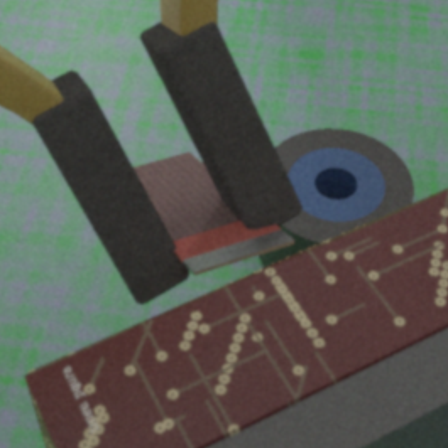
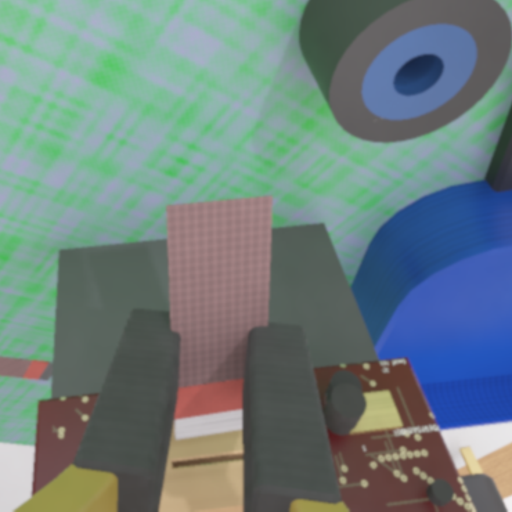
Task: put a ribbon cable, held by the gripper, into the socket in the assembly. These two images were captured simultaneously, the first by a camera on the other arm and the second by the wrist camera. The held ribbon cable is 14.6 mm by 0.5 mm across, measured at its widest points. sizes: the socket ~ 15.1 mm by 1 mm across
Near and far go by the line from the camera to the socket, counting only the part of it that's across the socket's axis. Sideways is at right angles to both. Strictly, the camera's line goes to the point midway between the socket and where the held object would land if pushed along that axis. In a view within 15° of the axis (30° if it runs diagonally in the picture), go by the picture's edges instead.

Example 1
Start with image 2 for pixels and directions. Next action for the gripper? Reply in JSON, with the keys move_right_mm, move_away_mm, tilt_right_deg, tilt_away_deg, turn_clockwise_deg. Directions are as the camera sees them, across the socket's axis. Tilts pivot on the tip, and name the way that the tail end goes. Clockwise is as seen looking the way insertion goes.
{"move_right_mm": -0.2, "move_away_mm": -1.7, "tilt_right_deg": 5, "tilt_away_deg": -25, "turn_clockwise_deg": 4}
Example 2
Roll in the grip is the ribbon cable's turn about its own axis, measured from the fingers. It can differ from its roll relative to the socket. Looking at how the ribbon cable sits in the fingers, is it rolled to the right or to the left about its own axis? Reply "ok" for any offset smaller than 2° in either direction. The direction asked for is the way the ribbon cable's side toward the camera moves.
Right
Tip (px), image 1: (245, 257)
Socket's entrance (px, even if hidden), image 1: (271, 297)
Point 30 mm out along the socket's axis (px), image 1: (168, 145)
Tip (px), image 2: (220, 431)
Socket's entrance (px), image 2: (216, 458)
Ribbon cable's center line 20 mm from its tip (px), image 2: (220, 326)
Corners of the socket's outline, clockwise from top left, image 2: (171, 461), (259, 450), (260, 456), (172, 467)
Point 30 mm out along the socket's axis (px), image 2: (224, 384)
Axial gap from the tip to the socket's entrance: 8.1 mm
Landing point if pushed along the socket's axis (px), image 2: (218, 448)
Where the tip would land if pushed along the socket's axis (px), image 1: (275, 303)
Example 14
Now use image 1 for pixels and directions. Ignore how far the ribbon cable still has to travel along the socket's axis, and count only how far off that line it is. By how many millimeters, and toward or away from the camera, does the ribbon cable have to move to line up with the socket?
1.8 mm toward the camera.
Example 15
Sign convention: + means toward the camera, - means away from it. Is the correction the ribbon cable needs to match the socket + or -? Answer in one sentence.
The correction is +.
